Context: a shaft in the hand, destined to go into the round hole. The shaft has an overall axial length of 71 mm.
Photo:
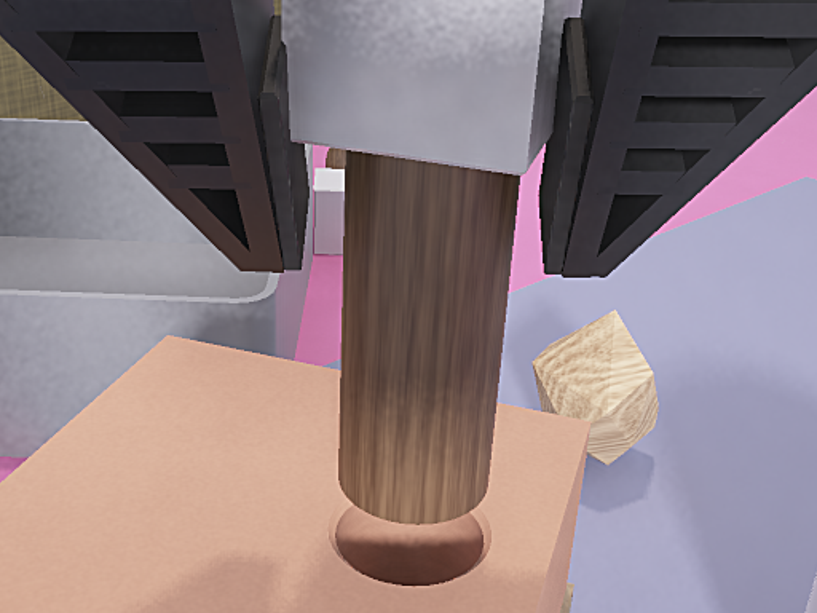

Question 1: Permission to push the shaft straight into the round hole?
Yes. It's lined up and straight, so guide it straight in.
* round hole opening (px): (409, 529)
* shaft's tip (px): (413, 476)
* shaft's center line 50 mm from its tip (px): (436, 103)
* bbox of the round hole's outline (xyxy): [335, 484, 484, 580]
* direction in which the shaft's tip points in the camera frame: [-0.04, 0.89, 0.46]
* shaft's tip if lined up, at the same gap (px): (413, 475)
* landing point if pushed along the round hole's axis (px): (410, 530)
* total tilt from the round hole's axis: 0°
